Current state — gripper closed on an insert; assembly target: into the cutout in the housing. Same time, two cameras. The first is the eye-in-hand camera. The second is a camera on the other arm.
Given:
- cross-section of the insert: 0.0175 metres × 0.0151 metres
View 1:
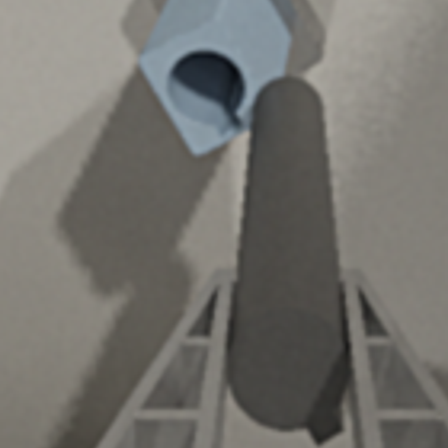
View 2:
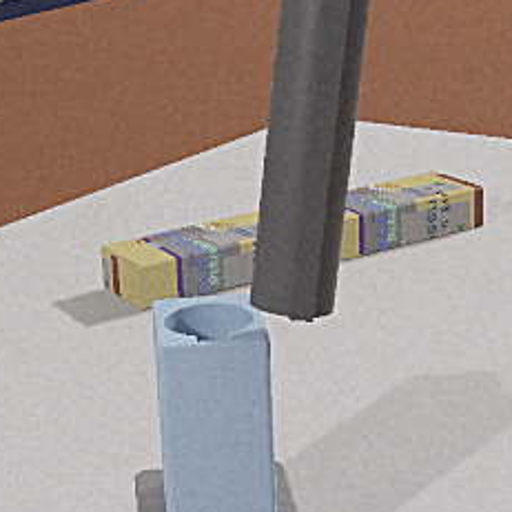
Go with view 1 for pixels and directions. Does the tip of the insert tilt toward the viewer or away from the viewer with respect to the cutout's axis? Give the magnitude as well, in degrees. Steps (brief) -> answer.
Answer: If it were straight, the insert would be seen about 27° from end-on
It's seen about 17° from end-on
Its rear end leans 27 - 17 = 10° toward the viewer, so its tip points away from the viewer
So: 10° away
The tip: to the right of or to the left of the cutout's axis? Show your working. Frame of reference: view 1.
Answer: Tip at [288, 112], cutout at [206, 87]
Gap along the axis ≈ 5.4 mm
Pushed straight in, it lands at [290, 100]
Its miss has a component of 84.4 px to the right
Scale that way ≈ 4.74 px/mm
Offset = 84.4 / 4.74 = 17.8 mm
So: Right
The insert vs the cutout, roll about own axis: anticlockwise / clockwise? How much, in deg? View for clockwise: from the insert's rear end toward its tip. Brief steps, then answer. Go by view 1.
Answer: Across its tip, its midline runs from [257, 131] to [318, 93]
Matched to the cutout, that would run from [256, 130] to [319, 94]
So it's rolled about 2° anticlockwise
So: 2° anticlockwise
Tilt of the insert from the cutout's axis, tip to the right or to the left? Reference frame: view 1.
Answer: Left
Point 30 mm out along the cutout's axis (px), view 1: [181, 158]
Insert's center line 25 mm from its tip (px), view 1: [288, 154]
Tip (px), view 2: [291, 306]
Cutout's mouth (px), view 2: [207, 318]
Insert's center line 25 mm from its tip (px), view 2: [306, 169]
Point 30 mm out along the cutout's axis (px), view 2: [199, 165]
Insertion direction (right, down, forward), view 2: [0.09, 0.94, 0.34]
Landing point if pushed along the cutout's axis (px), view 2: [292, 333]
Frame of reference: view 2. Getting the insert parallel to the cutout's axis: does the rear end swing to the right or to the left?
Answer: Left
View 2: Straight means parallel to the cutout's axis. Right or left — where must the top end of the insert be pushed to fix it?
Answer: It must be pushed to the left.
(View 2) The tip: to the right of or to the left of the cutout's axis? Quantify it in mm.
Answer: 15.3 mm right
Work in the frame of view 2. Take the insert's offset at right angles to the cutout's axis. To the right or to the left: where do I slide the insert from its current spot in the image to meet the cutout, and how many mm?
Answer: To the left, 15.3 mm
